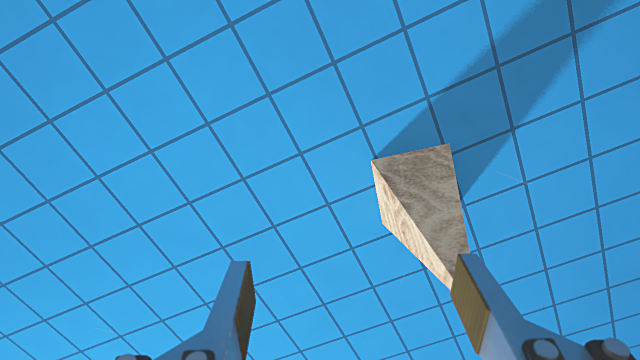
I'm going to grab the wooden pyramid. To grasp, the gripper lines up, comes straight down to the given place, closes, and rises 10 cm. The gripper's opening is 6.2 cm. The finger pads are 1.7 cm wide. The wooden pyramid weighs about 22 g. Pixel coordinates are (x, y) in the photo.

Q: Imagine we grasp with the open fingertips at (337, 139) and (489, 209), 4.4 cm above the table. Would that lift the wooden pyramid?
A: No.
